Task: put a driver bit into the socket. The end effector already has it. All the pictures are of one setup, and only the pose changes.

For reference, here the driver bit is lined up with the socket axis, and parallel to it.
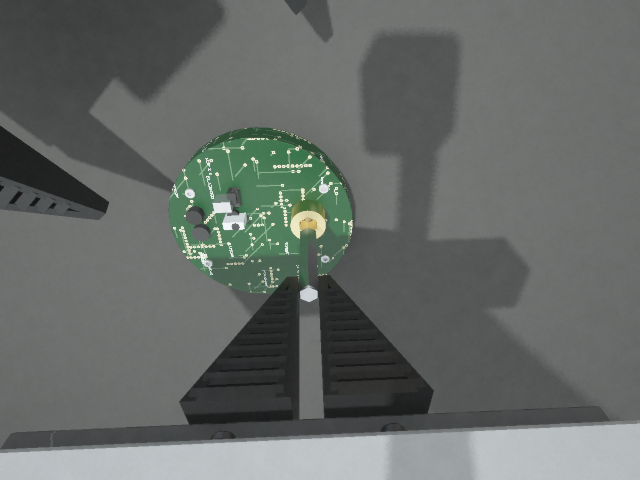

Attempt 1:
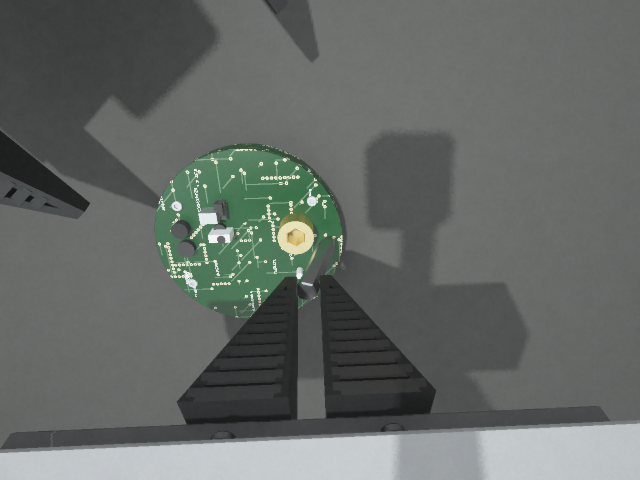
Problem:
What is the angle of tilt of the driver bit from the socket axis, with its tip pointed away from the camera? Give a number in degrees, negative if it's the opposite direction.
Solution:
0

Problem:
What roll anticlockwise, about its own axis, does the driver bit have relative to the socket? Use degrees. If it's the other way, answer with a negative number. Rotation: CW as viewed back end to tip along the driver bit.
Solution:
22

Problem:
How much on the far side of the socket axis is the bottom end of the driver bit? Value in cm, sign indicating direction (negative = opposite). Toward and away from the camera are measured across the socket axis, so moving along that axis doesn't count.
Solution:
0.34
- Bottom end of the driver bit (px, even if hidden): (326, 245)
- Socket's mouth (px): (295, 238)
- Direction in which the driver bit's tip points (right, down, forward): [0.20, -0.40, 0.89]

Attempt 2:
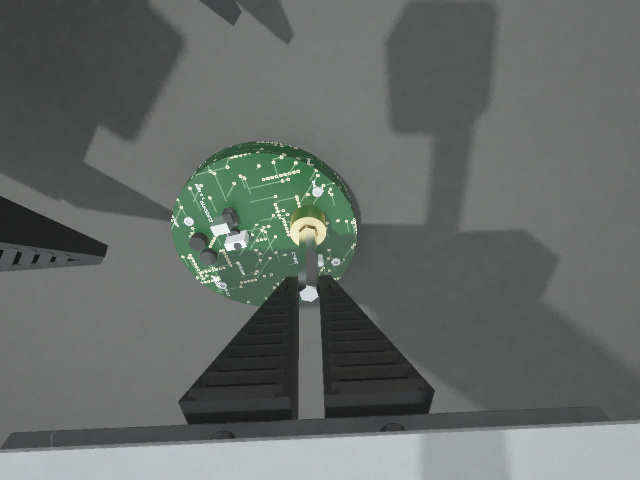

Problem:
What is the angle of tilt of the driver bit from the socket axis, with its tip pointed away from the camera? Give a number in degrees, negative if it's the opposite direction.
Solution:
0

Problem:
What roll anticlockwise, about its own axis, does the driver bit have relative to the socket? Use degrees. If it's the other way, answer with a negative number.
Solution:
0

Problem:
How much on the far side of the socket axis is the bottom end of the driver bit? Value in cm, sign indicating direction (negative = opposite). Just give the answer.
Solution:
0.00
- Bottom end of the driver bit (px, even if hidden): (308, 234)
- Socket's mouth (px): (308, 232)
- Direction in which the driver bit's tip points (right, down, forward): [-0.03, -0.56, 0.83]

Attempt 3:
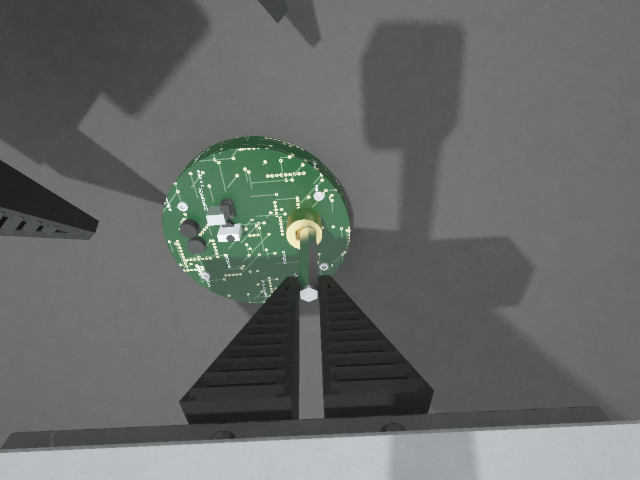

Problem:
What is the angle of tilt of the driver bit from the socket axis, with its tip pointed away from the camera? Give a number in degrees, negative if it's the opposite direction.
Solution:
0

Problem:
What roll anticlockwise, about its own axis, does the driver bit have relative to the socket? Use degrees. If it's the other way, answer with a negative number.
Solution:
-4

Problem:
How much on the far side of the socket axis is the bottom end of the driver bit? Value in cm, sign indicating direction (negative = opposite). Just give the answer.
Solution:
-0.15
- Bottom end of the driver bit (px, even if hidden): (308, 234)
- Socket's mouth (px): (304, 235)
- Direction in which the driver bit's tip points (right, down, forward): [-0.03, -0.56, 0.83]

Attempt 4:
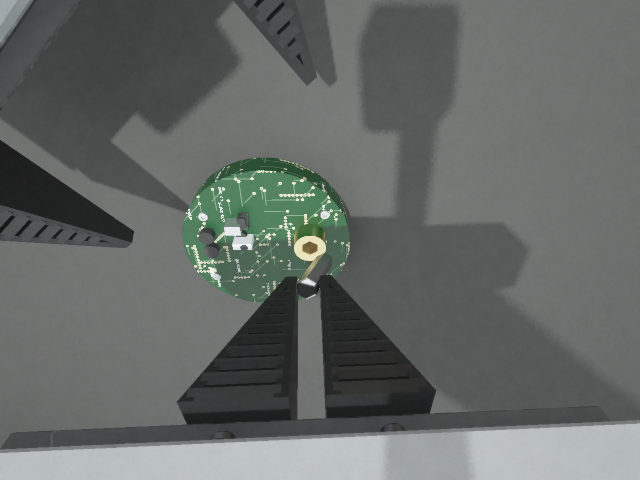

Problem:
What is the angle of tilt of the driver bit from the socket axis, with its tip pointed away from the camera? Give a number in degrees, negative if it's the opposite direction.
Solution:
25

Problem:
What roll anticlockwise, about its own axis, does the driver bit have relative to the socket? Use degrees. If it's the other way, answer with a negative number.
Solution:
1

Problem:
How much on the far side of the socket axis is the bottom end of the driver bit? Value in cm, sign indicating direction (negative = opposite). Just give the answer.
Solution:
-0.63
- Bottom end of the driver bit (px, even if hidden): (324, 260)
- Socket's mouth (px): (310, 248)
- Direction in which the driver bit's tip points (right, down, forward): [0.18, -0.20, 0.96]
